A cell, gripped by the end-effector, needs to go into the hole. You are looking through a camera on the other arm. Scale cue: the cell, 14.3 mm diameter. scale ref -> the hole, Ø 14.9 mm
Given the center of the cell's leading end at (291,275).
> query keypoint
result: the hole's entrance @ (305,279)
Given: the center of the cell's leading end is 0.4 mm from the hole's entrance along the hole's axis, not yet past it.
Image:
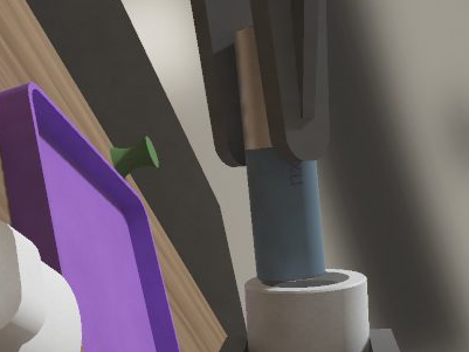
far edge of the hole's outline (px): (304,273)
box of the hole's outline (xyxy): [269, 272, 341, 286]
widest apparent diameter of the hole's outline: 73 px
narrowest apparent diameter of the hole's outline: 13 px
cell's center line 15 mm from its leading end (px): (284,204)
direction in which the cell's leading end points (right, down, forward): [0.09, 0.99, 0.10]
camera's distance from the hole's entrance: 14.2 cm
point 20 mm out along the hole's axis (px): (300,181)
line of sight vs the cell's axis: 81°
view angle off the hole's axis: 80°
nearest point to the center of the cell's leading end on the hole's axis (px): (305,277)
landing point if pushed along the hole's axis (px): (291,277)
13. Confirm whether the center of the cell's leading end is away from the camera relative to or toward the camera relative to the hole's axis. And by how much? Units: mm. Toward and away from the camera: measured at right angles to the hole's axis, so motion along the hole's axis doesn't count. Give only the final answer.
2.6 mm away
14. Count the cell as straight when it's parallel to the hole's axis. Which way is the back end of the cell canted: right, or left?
It's canted left.
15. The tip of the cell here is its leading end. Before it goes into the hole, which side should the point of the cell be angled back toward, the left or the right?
It should be angled back toward the left.
